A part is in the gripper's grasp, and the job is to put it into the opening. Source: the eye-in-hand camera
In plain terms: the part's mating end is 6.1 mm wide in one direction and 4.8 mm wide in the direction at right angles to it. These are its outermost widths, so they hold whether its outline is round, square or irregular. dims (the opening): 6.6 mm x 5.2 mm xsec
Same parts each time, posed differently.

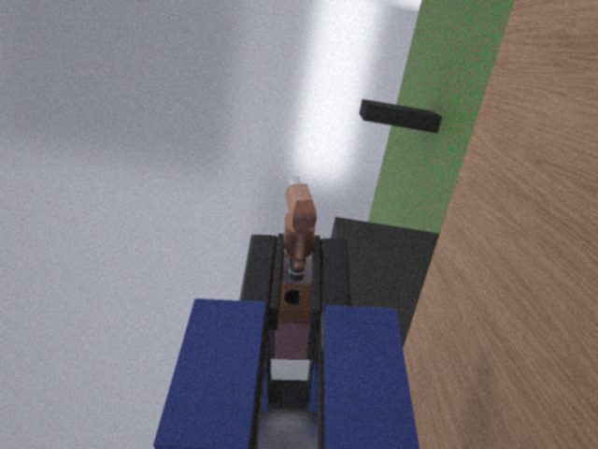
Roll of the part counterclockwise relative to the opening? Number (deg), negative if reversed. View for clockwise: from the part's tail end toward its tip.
11

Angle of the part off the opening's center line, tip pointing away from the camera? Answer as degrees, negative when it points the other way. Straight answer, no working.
-2
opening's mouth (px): (293, 297)

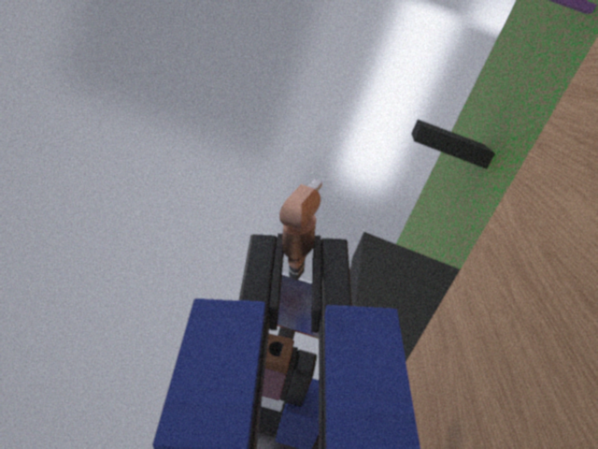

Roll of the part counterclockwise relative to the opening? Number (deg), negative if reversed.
-17

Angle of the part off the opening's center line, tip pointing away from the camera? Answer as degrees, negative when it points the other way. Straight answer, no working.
0
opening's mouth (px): (276, 348)

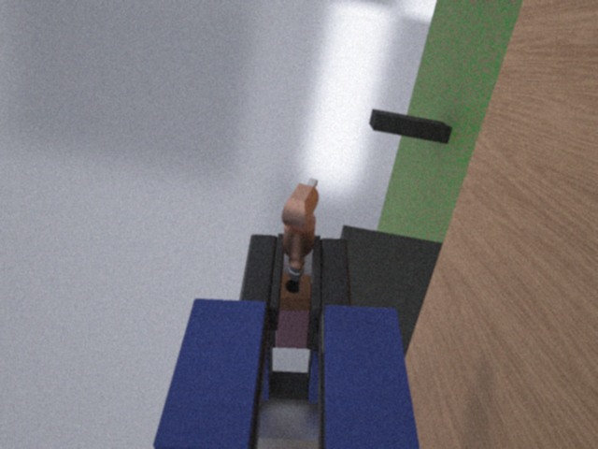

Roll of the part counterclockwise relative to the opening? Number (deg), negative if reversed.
-18

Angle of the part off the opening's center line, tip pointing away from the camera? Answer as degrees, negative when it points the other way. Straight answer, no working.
0
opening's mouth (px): (294, 286)

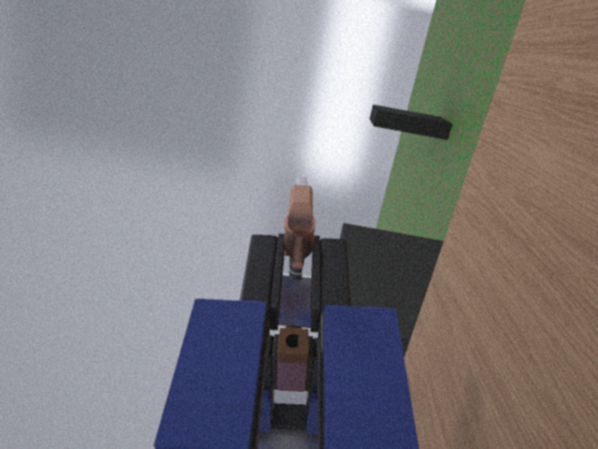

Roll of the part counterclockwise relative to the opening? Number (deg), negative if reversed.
0

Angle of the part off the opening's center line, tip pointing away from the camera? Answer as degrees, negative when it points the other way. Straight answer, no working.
0
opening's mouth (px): (293, 340)

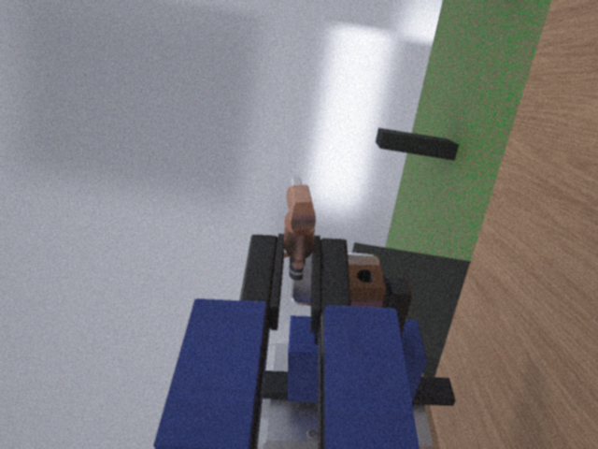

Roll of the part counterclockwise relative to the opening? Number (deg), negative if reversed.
10

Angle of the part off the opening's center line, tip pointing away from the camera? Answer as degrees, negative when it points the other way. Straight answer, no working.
4
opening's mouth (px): (366, 276)

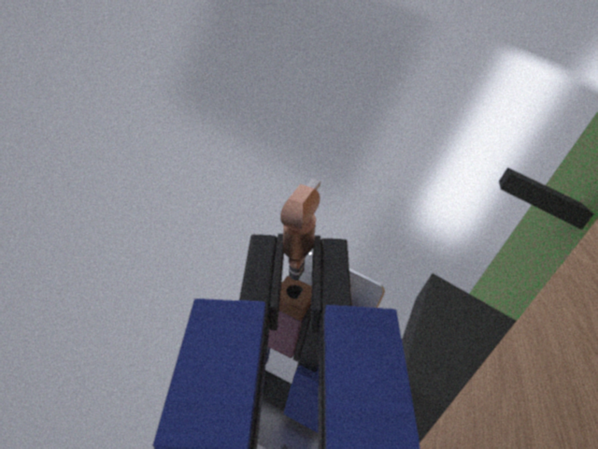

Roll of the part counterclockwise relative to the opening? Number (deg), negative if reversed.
0

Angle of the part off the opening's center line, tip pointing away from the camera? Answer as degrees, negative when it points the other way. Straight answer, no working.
2
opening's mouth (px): (295, 291)

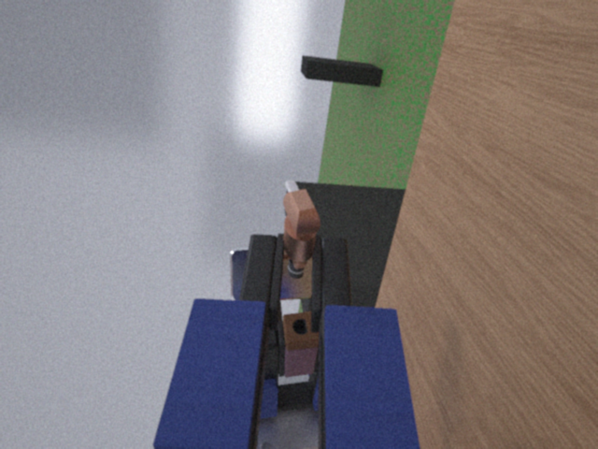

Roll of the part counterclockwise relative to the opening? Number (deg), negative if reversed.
10

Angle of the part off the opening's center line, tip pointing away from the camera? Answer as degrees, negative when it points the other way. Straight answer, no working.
0
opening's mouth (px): (301, 326)
